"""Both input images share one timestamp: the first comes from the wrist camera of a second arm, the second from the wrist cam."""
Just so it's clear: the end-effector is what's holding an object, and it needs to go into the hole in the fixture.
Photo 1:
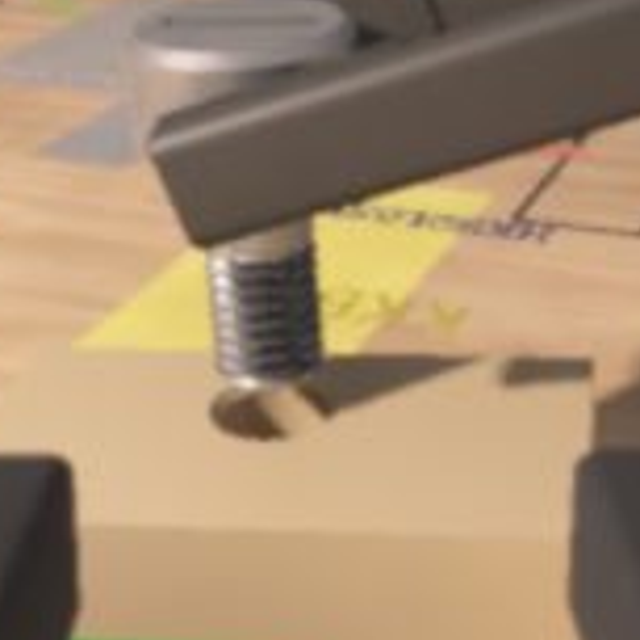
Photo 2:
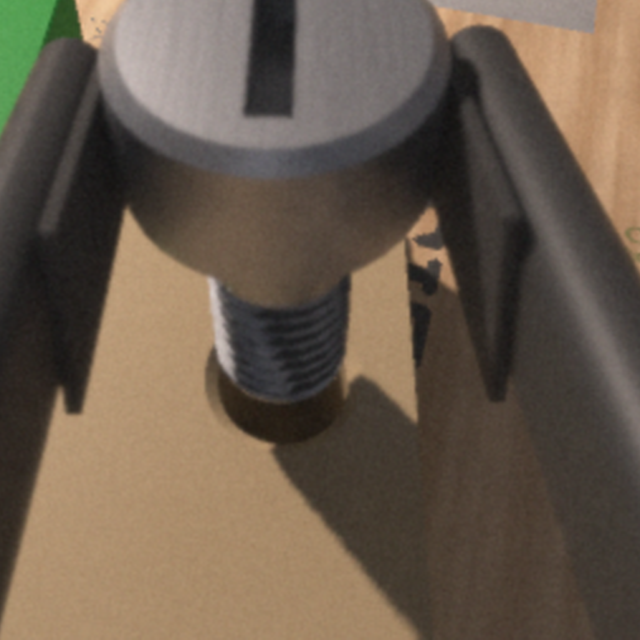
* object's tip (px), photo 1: [271, 364]
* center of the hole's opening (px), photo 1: [276, 405]
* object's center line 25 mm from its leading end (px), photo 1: [259, 236]
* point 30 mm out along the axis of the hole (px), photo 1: [262, 255]
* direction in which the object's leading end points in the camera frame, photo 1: [0.03, 0.90, 0.43]
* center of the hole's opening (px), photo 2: [282, 374]
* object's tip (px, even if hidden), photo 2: [282, 344]
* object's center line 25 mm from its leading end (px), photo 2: [279, 243]
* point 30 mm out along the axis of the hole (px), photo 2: [278, 260]
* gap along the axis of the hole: 8 mm
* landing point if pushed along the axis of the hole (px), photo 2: [283, 373]
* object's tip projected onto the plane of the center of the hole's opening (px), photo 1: [275, 405]
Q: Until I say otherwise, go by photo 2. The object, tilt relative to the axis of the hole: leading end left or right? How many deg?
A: 0°
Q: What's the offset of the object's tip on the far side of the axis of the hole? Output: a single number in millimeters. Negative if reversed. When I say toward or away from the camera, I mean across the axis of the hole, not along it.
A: 0
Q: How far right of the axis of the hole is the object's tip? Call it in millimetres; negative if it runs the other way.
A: 0
